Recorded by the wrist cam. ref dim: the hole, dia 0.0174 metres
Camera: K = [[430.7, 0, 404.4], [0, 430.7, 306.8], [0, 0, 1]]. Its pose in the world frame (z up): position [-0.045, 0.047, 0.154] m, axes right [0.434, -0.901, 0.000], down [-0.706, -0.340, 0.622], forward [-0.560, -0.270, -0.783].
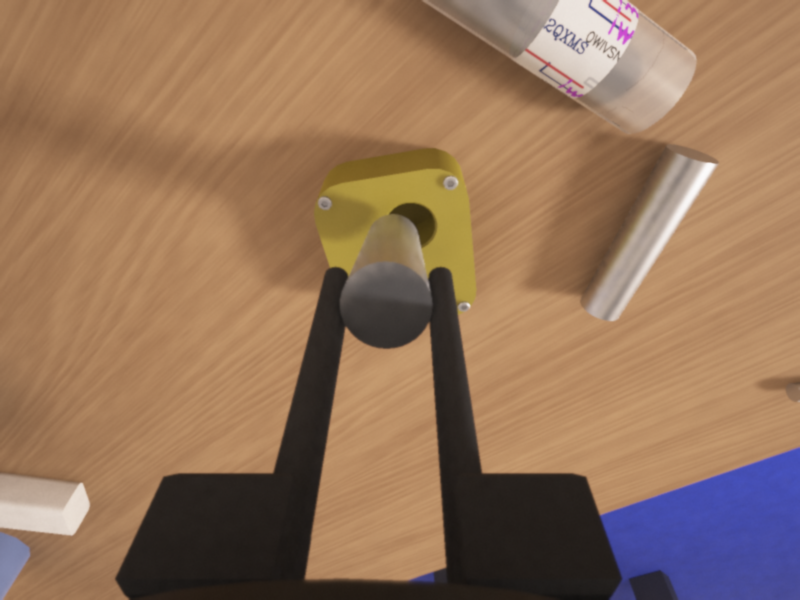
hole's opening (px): [410, 227]
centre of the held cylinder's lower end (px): [393, 240]
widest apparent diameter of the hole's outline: 50 px
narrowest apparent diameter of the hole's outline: 45 px
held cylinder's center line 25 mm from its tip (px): [391, 256]
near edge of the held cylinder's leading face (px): [393, 214]
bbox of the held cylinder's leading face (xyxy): [367, 214, 418, 265]
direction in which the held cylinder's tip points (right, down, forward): [-0.01, -0.33, 0.94]
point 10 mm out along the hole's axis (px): [410, 241]
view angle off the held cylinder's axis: 10°
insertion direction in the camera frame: [0.00, -0.62, 0.78]
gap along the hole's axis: 8 mm
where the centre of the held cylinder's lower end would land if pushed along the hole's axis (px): [393, 228]
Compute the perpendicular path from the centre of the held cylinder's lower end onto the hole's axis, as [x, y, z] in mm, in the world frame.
[2.9, -5.0, 0.0]
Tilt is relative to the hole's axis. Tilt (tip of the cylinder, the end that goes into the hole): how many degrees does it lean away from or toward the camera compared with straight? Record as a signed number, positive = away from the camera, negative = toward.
19°
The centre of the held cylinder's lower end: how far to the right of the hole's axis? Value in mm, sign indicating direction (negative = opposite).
-6
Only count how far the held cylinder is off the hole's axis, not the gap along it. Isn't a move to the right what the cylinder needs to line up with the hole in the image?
Yes
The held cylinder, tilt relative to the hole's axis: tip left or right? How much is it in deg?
0°
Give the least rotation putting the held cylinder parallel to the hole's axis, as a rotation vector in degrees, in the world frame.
[8, -17, 0]
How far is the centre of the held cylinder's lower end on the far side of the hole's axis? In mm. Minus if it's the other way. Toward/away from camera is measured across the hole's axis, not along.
0
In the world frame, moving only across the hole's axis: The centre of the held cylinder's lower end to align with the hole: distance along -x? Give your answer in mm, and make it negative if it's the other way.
-3
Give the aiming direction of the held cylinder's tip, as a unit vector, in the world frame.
[-0.30, -0.14, -0.94]
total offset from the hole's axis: 6 mm
